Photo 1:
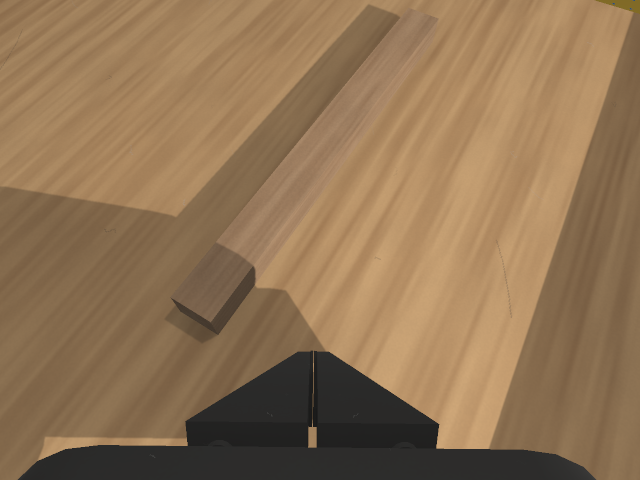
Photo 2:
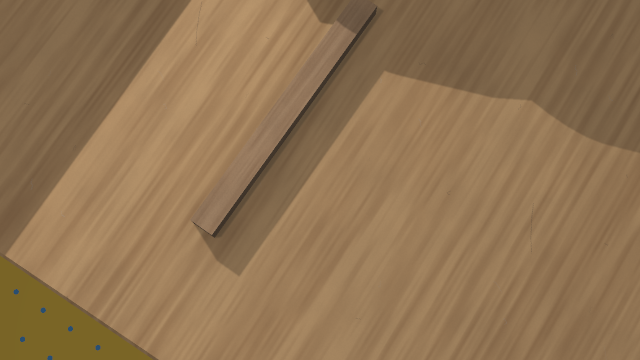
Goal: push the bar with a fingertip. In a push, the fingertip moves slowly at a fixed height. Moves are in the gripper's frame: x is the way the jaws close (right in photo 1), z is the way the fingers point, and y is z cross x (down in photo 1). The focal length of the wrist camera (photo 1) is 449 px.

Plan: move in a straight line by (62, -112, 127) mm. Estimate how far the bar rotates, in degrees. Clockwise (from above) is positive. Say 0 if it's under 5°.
0

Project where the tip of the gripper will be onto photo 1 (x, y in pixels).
(443, 22)

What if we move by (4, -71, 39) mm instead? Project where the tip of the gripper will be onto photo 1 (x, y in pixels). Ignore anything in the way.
(329, 114)
